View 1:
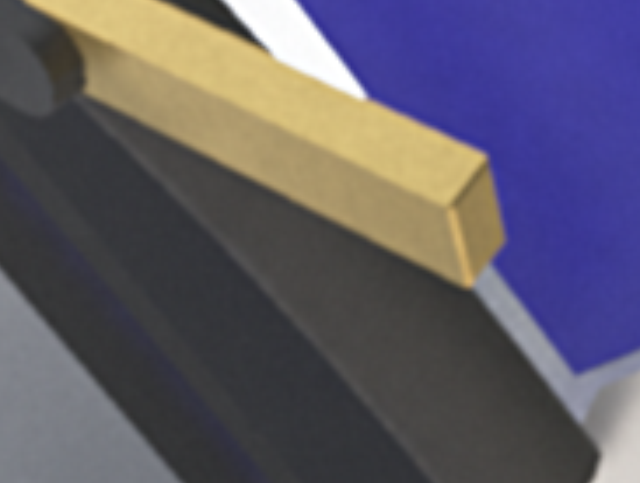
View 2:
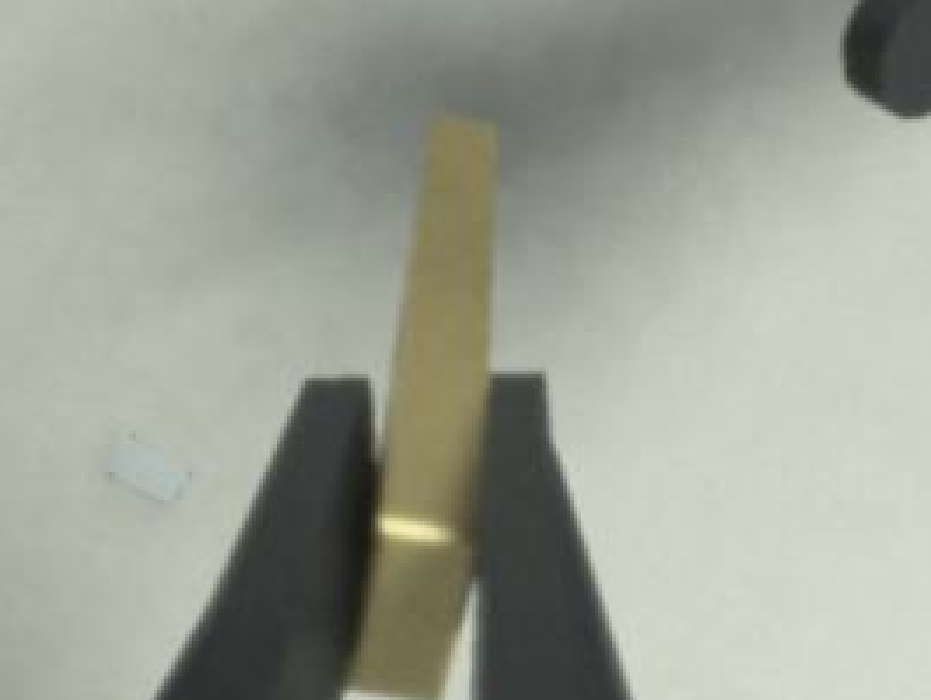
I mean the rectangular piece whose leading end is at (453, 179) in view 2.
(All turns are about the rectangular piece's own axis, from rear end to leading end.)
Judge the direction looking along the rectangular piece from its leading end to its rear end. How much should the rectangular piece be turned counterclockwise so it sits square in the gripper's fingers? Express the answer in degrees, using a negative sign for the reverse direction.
-14
